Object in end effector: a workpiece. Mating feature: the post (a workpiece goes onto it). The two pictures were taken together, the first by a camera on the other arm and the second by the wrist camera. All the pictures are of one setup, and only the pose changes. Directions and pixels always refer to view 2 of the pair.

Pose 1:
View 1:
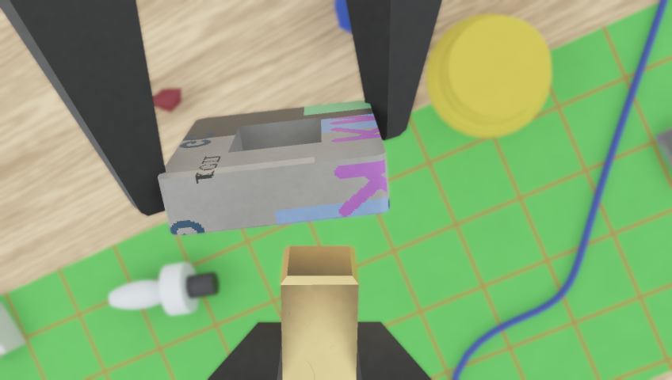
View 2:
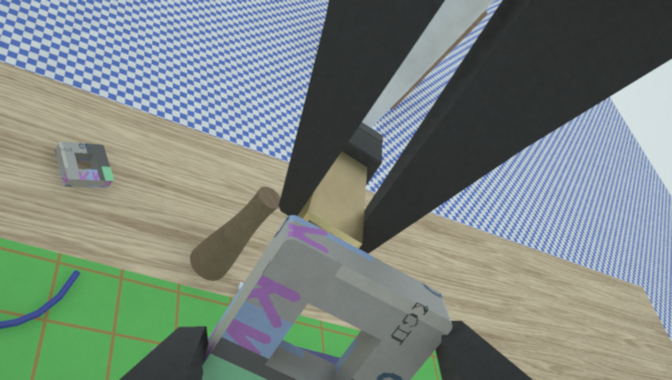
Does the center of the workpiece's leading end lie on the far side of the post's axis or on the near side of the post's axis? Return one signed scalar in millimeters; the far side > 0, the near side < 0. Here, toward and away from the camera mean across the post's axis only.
8

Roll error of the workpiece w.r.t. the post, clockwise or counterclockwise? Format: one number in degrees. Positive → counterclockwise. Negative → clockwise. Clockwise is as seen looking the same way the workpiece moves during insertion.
0

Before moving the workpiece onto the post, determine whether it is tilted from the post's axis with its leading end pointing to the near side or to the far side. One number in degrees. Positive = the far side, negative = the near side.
-3

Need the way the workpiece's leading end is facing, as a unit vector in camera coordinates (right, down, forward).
[-0.03, -0.39, 0.92]

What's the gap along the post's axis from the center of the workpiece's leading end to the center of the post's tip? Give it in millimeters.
11 mm

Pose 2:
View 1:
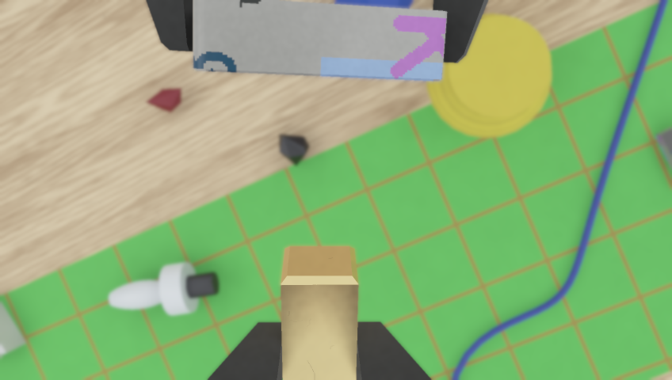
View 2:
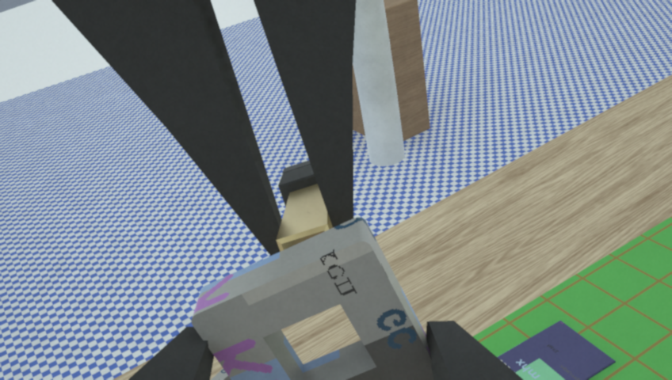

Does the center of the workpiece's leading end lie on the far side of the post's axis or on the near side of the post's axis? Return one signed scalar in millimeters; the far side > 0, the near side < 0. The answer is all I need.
2

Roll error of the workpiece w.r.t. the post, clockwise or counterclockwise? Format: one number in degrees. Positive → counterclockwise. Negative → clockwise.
8

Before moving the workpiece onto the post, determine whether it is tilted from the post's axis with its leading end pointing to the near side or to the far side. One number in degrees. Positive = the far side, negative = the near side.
-11

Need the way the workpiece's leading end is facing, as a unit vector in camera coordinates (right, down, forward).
[-0.03, -0.39, 0.92]

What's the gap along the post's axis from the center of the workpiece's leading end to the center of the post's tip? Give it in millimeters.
31 mm

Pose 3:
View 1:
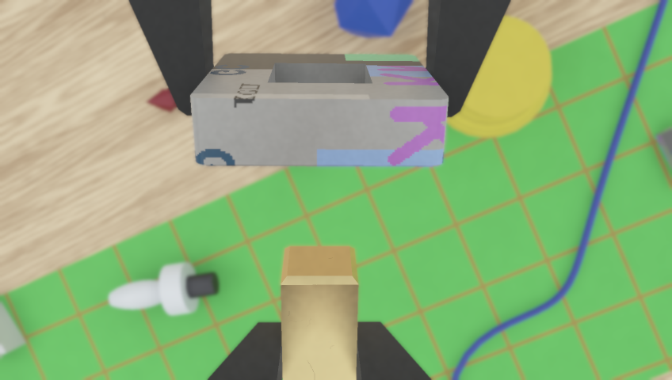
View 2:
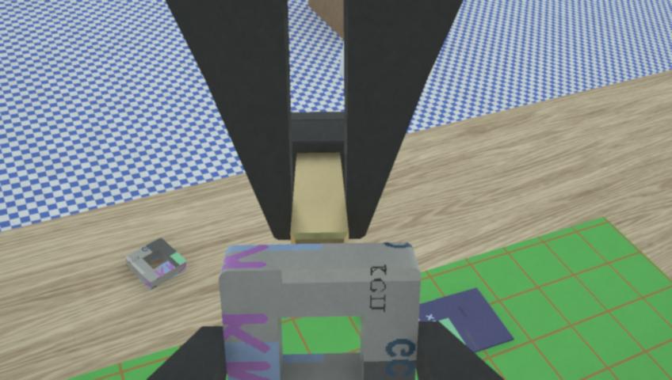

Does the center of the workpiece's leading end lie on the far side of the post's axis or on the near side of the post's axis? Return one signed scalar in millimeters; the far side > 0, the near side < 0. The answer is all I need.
0

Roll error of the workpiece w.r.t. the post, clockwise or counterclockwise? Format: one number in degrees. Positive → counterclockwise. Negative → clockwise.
0

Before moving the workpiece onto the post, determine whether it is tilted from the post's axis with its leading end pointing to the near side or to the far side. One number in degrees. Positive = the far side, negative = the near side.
0

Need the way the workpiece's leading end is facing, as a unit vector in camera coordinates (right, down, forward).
[-0.03, -0.39, 0.92]

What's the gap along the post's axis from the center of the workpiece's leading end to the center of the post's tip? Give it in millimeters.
22 mm

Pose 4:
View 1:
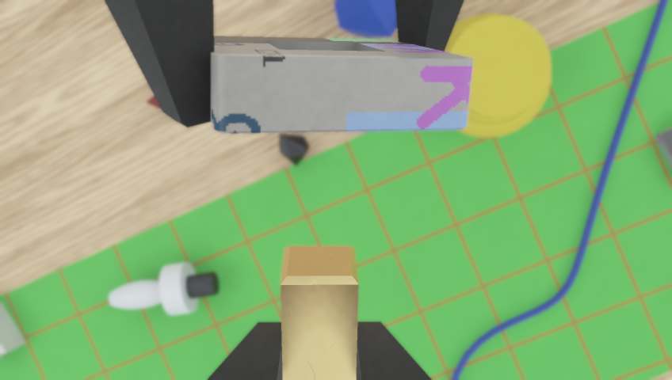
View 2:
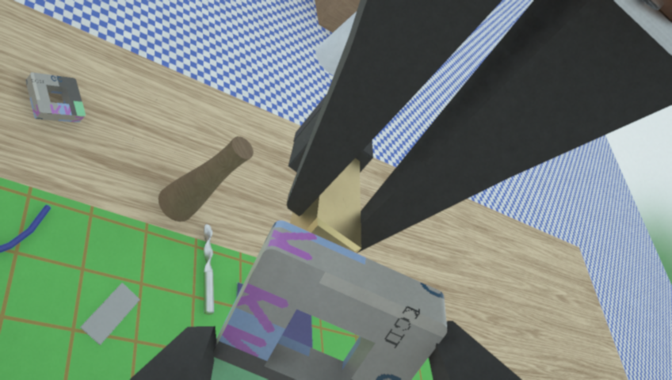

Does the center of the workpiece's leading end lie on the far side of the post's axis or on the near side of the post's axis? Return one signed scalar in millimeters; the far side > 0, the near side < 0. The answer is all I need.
-2

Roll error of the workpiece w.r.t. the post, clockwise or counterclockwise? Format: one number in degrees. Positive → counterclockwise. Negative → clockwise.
13

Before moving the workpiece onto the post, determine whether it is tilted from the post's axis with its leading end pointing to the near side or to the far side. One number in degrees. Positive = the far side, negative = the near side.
-3

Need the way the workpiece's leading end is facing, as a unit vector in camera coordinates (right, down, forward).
[0.10, -0.47, 0.88]

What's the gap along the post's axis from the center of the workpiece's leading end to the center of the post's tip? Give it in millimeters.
27 mm

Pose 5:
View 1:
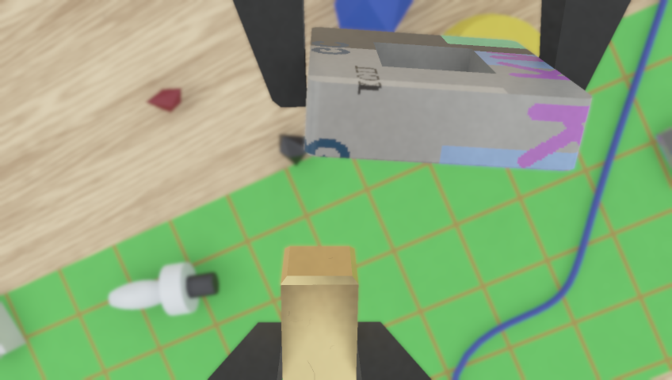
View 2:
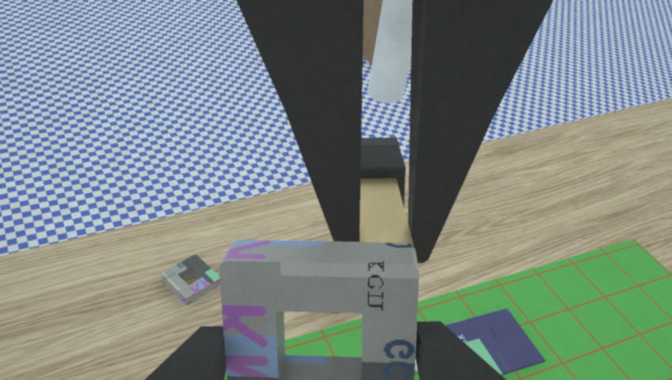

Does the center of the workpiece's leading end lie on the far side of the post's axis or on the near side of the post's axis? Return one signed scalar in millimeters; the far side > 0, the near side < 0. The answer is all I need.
-8

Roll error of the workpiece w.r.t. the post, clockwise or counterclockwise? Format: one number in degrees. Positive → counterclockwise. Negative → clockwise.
0

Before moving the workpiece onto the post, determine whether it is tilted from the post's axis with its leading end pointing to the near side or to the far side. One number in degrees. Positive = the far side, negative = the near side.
3

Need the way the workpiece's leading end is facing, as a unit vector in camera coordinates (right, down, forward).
[0.06, -0.32, 0.95]

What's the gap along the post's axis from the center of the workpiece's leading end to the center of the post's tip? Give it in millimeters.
26 mm

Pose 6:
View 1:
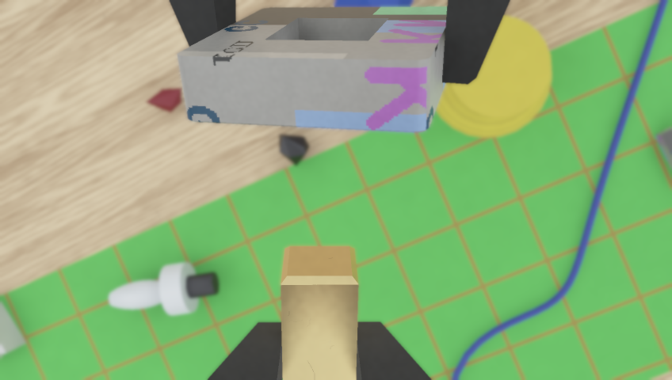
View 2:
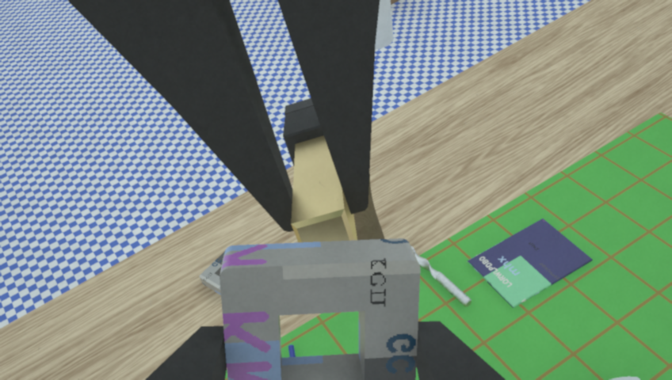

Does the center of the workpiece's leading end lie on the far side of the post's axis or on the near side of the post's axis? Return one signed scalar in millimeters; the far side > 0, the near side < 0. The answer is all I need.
0

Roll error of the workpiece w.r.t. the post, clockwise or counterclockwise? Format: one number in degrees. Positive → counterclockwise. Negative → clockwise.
-17

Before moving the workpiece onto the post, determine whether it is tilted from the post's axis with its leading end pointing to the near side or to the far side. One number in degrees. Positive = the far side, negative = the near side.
5

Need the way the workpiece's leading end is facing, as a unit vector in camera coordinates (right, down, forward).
[-0.08, -0.34, 0.94]

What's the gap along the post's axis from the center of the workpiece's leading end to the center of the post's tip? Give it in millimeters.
29 mm
